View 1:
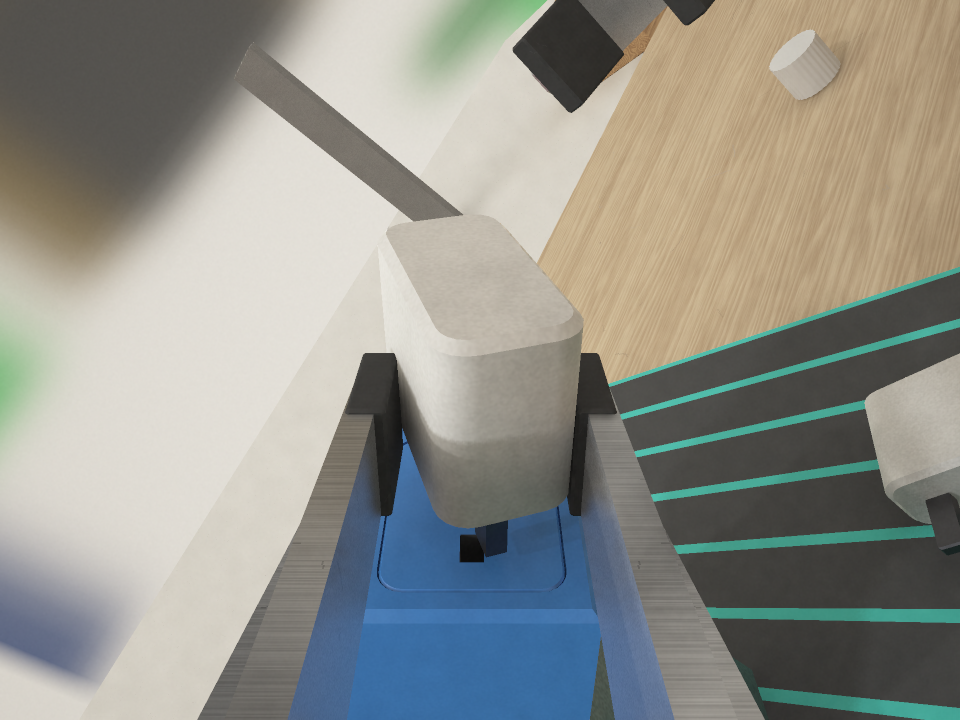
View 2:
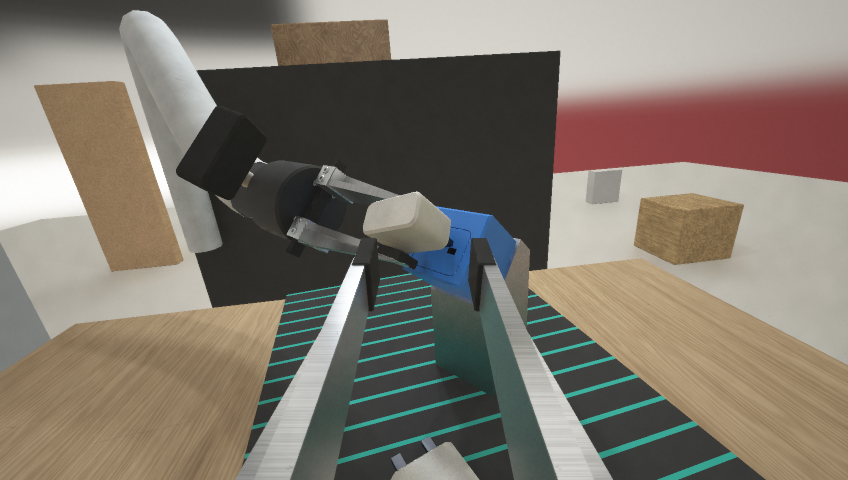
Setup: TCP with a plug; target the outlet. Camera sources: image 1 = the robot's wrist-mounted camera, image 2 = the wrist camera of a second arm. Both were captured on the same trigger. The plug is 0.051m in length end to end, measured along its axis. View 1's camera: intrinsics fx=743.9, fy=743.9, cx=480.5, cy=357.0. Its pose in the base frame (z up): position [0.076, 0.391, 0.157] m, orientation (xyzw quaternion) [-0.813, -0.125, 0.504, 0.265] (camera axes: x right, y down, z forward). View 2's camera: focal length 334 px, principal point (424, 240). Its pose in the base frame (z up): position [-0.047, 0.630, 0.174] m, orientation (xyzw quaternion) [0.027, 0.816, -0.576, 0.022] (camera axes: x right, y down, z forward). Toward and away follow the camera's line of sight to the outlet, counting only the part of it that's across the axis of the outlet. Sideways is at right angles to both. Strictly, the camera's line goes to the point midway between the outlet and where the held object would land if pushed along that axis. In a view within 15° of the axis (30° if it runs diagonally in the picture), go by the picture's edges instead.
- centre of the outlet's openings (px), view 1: (472, 506)
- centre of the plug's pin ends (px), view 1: (472, 503)
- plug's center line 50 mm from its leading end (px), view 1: (470, 272)
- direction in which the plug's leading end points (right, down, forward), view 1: [0.00, 0.83, 0.55]
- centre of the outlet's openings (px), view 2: (439, 247)
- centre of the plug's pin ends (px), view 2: (436, 246)
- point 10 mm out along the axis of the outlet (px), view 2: (431, 242)
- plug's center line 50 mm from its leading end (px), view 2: (389, 213)
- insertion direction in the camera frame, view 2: [0.56, 0.40, 0.72]
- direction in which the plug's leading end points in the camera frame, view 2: [0.58, 0.41, 0.71]
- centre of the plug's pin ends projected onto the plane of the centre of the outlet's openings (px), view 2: (437, 247)
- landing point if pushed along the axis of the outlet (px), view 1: (472, 511)
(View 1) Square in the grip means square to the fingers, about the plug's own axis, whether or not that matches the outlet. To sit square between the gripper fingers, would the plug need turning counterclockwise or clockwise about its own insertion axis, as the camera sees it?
Clockwise
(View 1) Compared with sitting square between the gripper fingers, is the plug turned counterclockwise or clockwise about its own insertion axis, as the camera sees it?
Counterclockwise
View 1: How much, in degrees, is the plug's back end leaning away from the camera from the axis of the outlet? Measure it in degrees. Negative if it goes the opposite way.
-1
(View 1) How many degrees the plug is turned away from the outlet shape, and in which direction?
18° counterclockwise
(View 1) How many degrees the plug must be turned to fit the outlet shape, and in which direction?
18° clockwise
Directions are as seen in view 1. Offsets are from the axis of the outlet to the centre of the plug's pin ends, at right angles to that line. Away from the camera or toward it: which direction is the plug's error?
Toward the camera.
